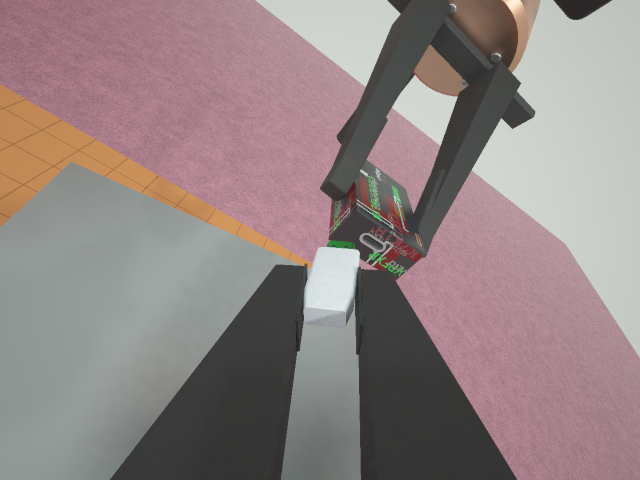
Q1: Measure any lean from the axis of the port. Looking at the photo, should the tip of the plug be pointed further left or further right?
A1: It should be pointed further left.
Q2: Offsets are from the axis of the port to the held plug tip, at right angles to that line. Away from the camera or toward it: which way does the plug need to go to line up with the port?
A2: away
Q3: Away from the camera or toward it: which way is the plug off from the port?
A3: toward
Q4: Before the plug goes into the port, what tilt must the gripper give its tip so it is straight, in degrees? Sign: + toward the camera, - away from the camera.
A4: +4°
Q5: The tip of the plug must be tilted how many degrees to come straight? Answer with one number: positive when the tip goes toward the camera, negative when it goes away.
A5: +4°
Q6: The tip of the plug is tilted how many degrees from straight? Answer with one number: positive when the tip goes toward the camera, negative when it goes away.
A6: -4°
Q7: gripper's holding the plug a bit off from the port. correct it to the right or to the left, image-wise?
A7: to the right
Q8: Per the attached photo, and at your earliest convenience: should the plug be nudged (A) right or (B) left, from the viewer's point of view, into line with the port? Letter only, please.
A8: A
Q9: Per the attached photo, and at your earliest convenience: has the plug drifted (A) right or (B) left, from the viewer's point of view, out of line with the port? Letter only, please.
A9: B
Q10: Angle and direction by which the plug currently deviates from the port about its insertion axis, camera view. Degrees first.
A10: 36° counterclockwise
